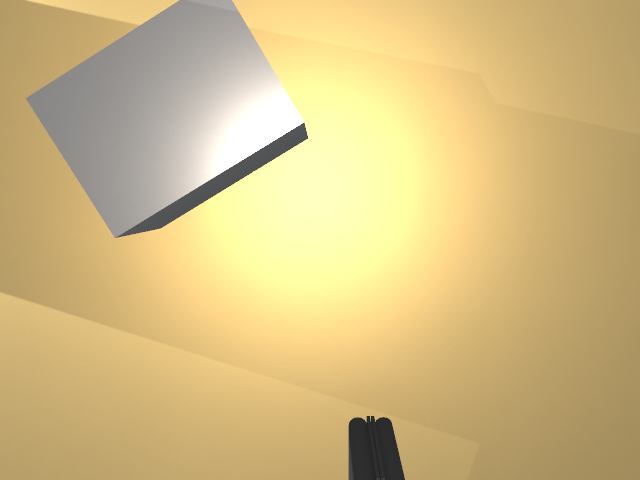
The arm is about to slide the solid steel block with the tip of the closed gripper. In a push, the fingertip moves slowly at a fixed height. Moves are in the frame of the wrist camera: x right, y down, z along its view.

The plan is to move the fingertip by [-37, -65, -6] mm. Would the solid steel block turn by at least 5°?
No.

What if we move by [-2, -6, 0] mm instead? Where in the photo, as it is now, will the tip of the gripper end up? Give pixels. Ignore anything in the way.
[360, 420]

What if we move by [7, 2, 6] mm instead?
[396, 449]
